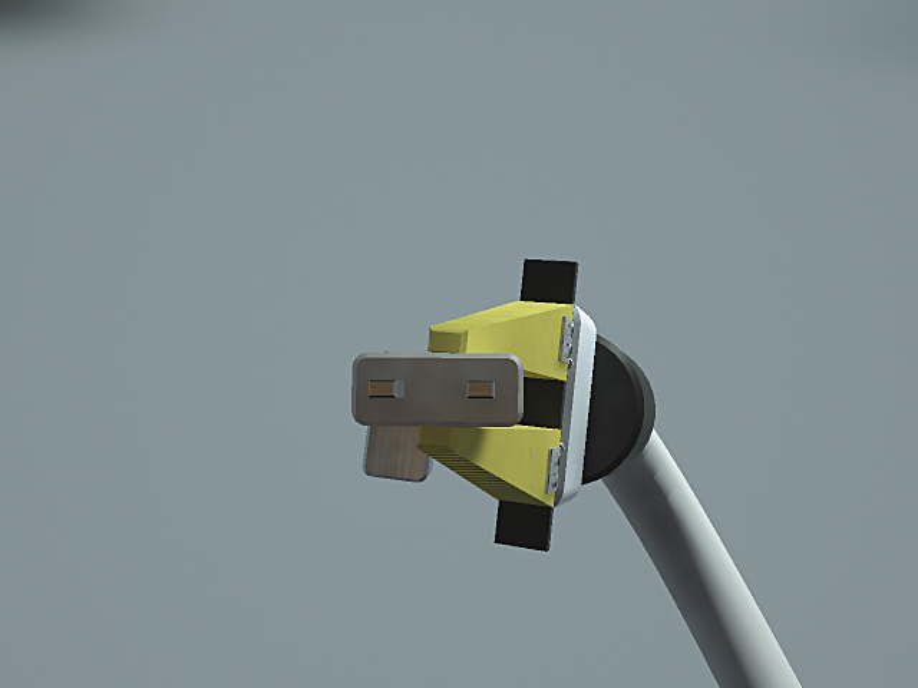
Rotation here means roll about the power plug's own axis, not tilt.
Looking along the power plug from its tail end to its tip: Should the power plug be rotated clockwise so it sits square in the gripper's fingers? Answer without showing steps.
No
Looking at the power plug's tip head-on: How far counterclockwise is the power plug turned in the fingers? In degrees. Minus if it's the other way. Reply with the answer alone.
+6
